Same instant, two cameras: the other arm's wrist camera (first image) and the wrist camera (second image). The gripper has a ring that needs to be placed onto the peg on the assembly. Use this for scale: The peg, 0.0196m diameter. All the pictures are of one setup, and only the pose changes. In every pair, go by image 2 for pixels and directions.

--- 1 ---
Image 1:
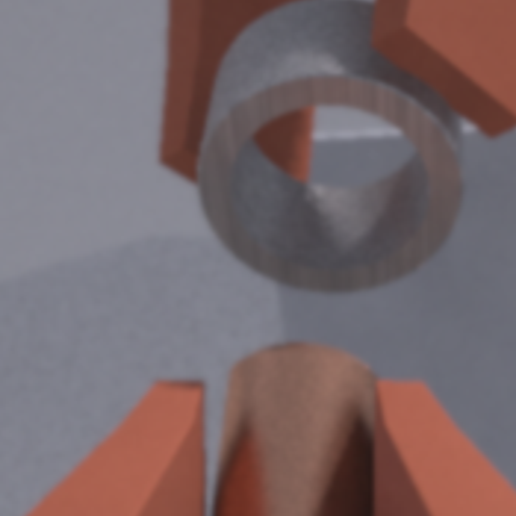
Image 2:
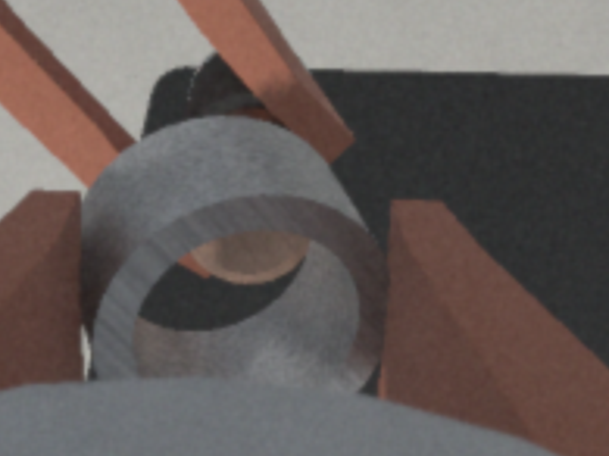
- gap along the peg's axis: 22.8 mm

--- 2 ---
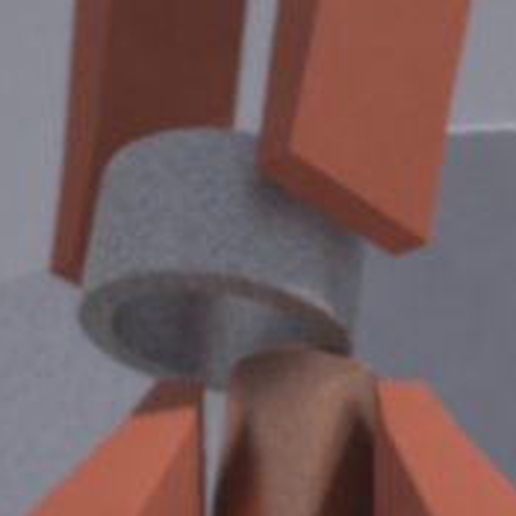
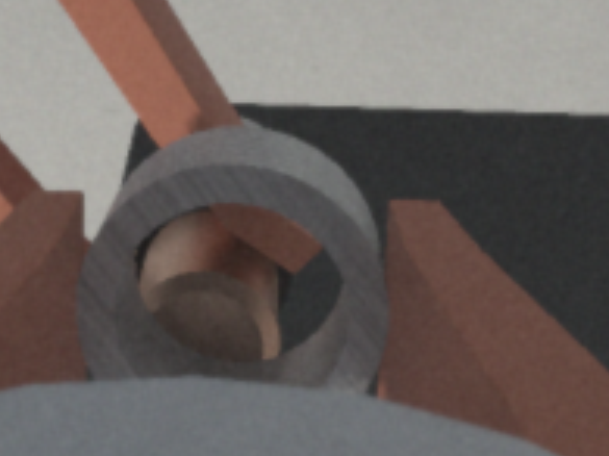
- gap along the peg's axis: 0.7 mm

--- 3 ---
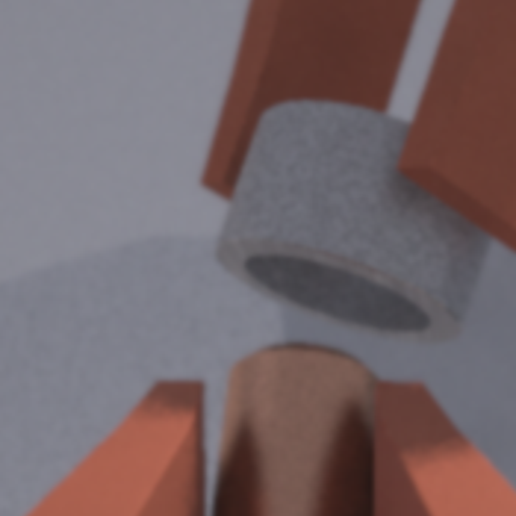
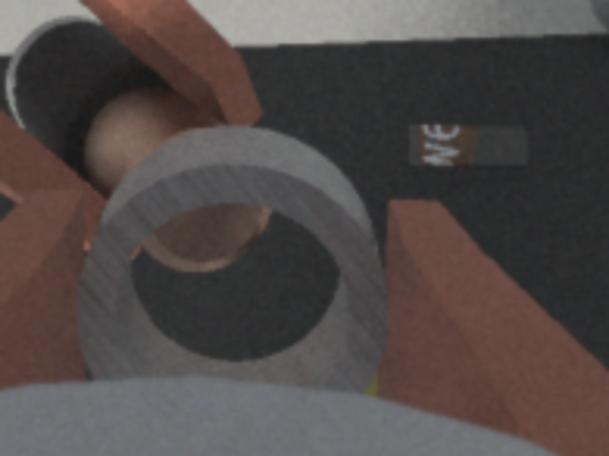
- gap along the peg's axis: 12.6 mm

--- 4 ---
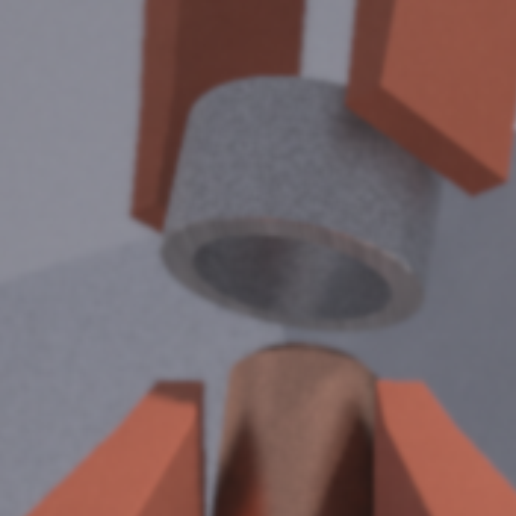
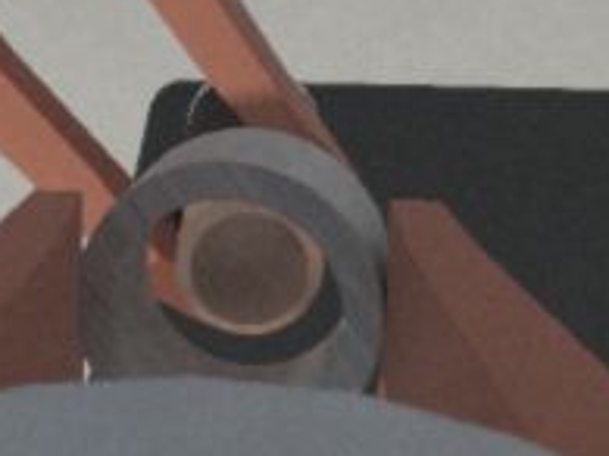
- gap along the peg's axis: 11.2 mm

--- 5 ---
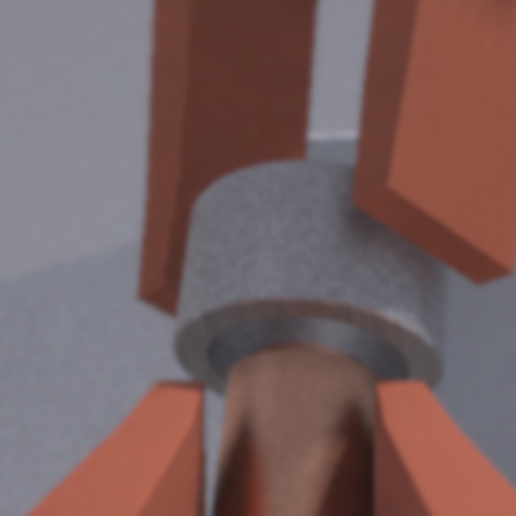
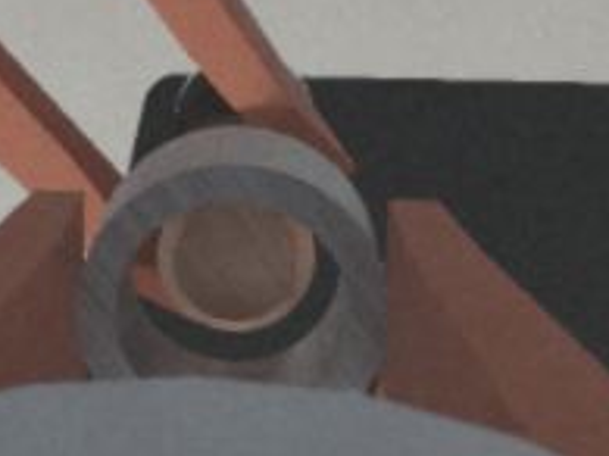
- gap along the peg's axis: 0.8 mm
